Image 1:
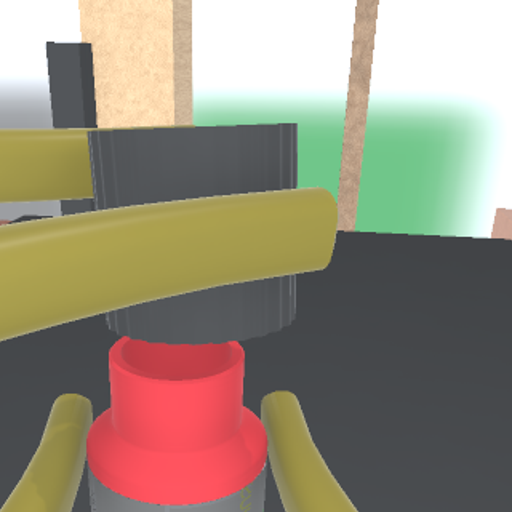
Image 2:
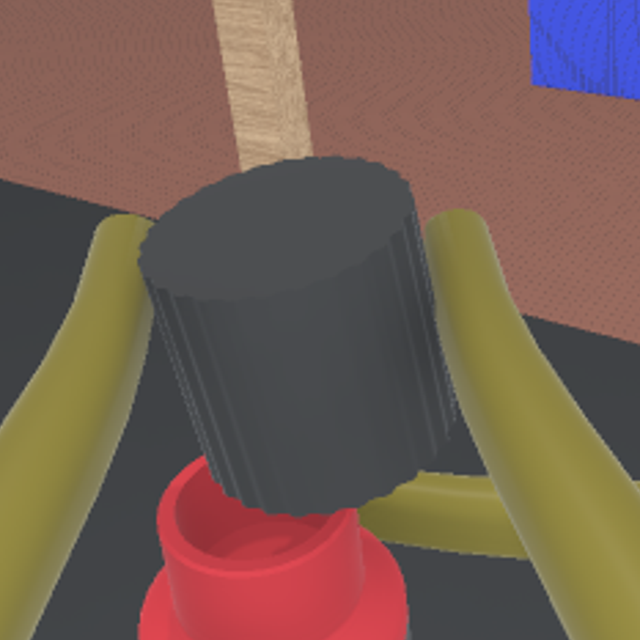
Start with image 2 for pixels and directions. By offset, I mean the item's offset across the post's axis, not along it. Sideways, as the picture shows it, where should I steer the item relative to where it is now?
Further left

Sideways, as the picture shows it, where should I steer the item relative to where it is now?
Further left

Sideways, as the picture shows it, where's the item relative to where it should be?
Too far right

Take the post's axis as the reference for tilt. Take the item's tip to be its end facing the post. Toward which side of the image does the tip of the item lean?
Right

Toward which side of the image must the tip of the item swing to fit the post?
Left
